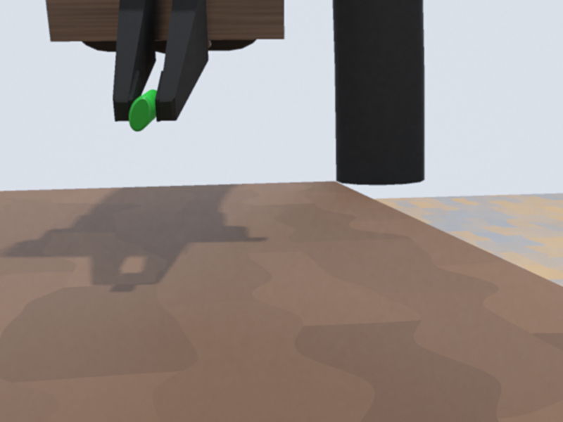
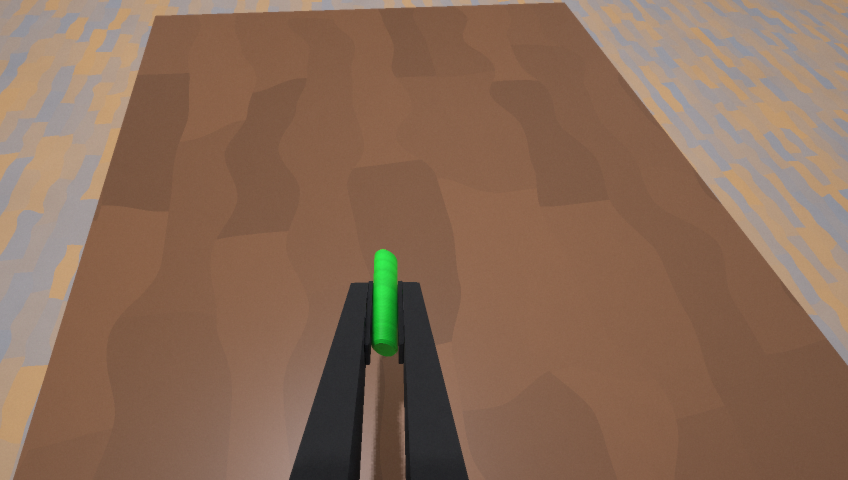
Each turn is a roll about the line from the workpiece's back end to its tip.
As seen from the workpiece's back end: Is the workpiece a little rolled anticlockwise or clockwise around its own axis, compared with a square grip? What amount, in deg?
anticlockwise, 16°
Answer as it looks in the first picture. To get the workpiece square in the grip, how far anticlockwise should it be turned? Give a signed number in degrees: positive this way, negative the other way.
16
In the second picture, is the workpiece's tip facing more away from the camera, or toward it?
away
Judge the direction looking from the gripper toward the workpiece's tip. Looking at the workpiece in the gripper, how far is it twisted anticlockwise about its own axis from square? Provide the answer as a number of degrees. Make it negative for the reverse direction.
16
